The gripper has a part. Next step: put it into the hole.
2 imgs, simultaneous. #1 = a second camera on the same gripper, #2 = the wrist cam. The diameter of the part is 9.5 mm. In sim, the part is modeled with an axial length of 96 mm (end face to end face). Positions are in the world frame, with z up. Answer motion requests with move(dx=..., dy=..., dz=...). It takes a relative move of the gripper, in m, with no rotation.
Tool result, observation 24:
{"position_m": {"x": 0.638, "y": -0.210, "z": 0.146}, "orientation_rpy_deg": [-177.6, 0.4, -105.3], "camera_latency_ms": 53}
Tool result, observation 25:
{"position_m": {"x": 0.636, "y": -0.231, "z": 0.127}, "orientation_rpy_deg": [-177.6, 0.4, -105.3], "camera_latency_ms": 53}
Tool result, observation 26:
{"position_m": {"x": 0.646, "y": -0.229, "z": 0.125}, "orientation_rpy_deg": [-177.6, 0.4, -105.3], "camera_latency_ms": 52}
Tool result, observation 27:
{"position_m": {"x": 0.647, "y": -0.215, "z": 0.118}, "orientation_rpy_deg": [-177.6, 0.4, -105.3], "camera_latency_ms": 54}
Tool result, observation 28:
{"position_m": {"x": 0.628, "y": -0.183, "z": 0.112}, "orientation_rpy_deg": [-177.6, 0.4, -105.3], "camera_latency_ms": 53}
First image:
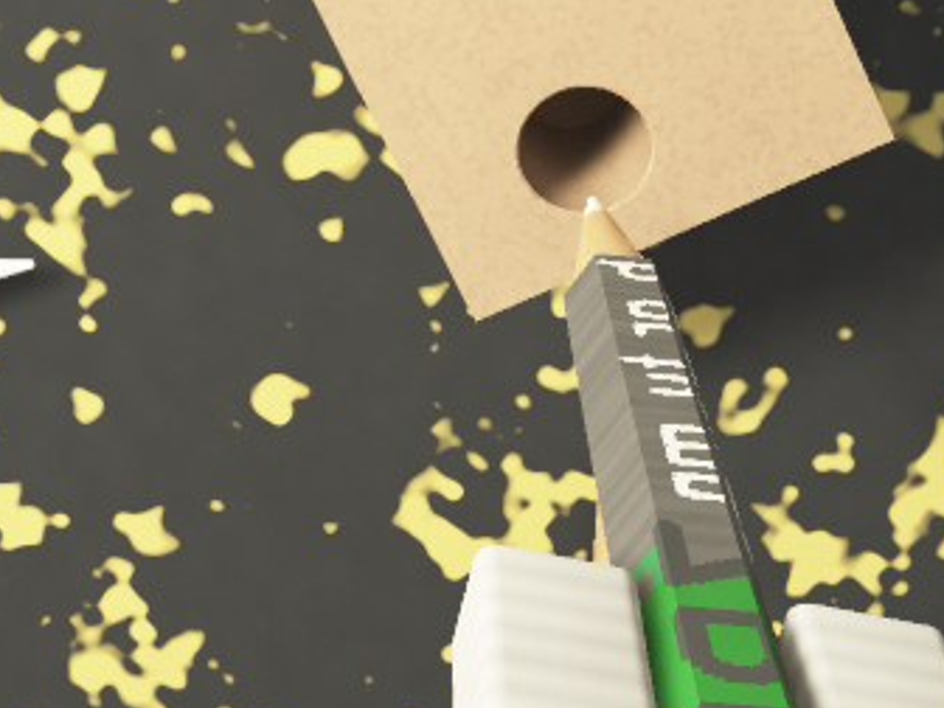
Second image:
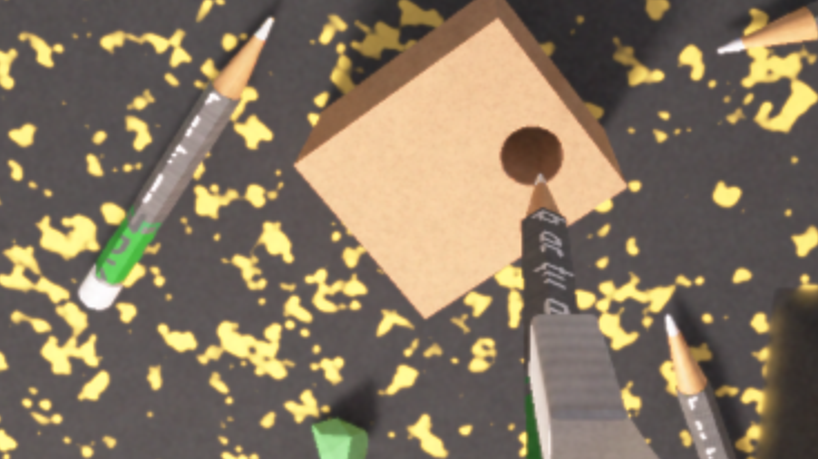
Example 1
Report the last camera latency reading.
53 ms
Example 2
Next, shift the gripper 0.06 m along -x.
move(dx=-0.060, dy=0.000, dz=0.000)
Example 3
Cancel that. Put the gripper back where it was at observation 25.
move(dx=0.008, dy=-0.048, dz=0.015)
